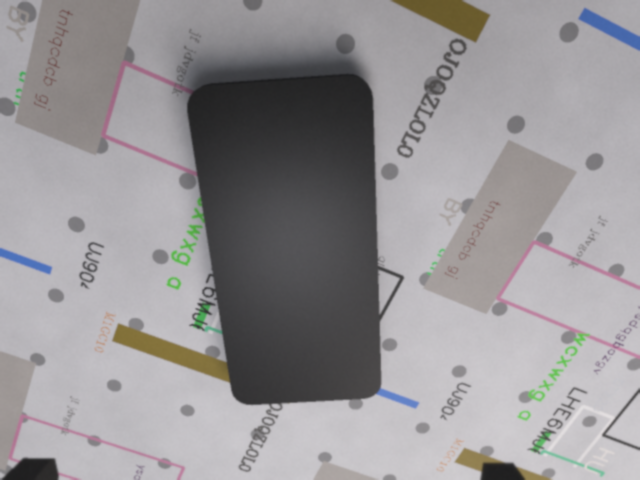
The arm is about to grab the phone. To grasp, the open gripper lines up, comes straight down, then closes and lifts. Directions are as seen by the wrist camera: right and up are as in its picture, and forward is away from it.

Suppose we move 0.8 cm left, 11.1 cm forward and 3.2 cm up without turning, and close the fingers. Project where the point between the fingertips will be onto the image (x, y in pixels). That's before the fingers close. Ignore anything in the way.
[276, 286]

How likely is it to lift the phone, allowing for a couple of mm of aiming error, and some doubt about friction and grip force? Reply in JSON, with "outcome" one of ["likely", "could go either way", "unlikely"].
{"outcome": "unlikely"}

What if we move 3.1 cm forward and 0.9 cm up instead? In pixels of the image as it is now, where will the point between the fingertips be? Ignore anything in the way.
[280, 390]
